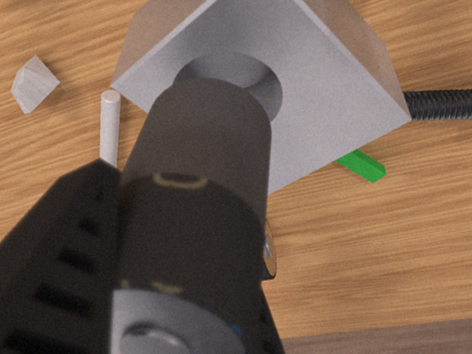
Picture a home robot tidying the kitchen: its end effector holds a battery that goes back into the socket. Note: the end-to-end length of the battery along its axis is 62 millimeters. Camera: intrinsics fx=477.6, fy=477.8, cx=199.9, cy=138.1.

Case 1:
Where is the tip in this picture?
(208, 131)
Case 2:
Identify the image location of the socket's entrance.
(226, 98)
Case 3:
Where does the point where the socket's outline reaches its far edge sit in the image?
(223, 137)
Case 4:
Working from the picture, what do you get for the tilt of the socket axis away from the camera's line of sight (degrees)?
40
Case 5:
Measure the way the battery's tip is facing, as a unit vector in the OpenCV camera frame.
[0.16, -0.59, 0.79]
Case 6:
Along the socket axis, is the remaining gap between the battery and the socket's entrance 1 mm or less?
No
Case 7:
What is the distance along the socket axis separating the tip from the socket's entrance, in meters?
0.0196
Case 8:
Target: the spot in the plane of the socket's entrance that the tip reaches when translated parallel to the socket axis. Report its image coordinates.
(212, 85)
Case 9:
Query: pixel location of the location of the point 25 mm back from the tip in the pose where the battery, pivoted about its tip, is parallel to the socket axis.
(202, 208)
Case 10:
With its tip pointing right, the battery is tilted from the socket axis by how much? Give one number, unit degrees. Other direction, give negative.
5
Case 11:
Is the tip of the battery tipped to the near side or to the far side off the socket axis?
Far side
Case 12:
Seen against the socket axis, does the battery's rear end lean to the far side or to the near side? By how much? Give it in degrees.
8° to the near side
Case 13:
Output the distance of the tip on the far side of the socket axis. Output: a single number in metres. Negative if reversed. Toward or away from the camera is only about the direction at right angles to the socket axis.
-0.0045
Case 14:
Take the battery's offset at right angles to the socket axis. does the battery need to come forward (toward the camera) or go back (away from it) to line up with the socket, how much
back, 4.5 mm
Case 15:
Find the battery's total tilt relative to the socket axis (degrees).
10
